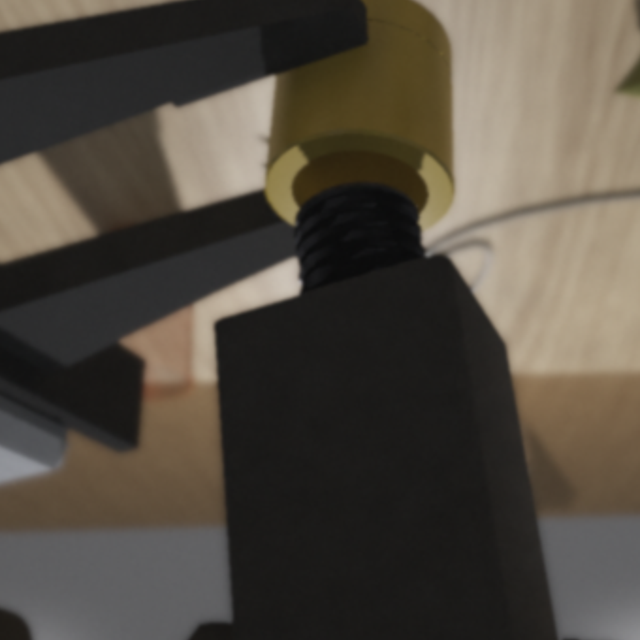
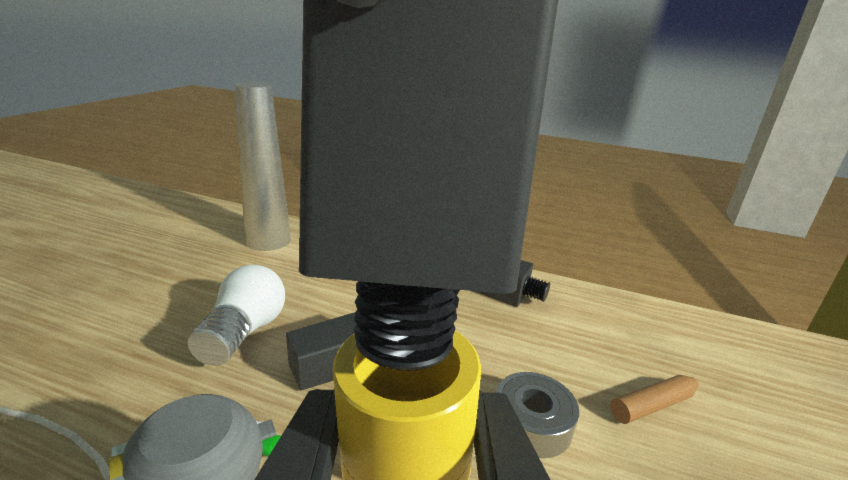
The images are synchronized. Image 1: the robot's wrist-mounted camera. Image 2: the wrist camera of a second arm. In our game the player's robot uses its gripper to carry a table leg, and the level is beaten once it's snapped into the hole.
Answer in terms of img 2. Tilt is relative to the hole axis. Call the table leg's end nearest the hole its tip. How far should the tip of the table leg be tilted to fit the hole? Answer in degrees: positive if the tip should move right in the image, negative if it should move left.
+4°

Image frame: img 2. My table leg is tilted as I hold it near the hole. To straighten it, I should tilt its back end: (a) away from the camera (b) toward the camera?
b
